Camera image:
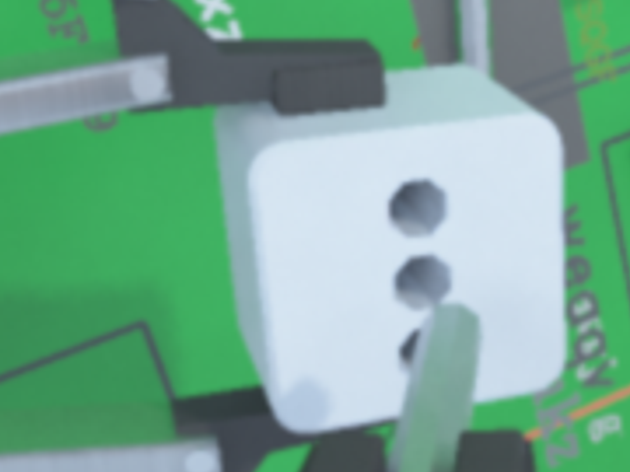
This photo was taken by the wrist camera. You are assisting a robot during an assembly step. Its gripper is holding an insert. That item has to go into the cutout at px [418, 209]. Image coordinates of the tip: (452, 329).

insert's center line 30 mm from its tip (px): (432, 437)
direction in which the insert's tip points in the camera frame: [0.01, -0.41, 0.91]
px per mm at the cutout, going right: 6.7
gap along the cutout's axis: 25.1 mm
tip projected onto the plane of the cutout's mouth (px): (403, 266)
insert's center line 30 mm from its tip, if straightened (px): (527, 427)
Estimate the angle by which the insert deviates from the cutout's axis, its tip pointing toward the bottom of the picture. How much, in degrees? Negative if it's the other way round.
-0.7
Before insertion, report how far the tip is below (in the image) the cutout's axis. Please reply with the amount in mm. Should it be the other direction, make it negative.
8.4
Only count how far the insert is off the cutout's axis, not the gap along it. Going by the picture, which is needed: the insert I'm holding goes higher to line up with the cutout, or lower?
higher
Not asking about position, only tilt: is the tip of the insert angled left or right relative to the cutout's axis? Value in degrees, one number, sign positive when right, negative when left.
20.8
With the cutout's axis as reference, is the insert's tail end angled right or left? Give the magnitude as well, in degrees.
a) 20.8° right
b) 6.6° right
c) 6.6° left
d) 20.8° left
d
